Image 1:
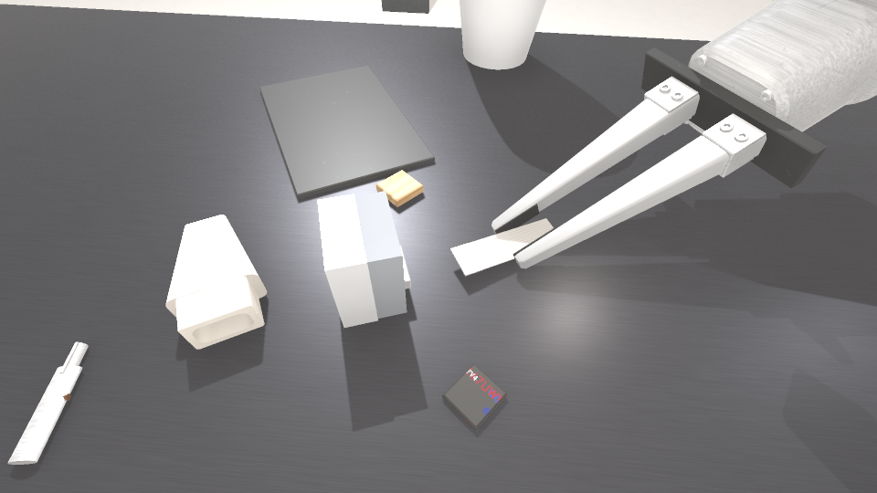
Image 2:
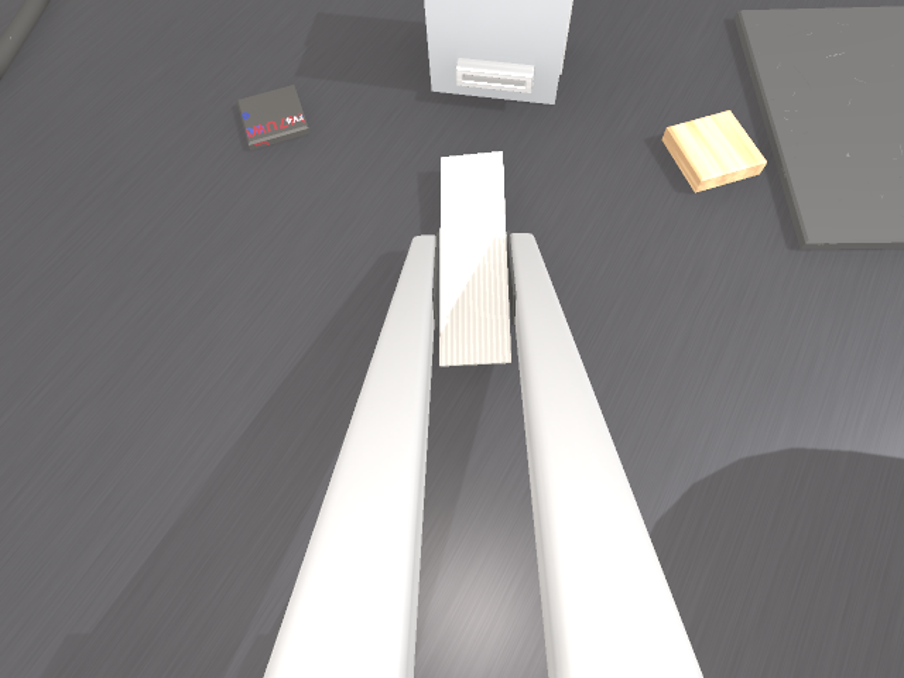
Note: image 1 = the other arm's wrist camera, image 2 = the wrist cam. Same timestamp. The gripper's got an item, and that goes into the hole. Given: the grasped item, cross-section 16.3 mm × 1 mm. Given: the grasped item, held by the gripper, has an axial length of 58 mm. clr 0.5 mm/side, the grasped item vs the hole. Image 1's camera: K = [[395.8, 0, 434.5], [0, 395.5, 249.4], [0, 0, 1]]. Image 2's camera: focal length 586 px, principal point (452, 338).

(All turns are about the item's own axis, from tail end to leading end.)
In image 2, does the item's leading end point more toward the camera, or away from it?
away
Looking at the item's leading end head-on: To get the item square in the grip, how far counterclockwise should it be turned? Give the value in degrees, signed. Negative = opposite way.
6
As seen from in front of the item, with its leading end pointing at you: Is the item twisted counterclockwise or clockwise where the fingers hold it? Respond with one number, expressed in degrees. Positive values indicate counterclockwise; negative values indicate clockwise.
-6
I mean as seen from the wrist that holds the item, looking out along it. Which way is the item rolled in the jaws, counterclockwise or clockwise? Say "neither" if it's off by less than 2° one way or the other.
counterclockwise
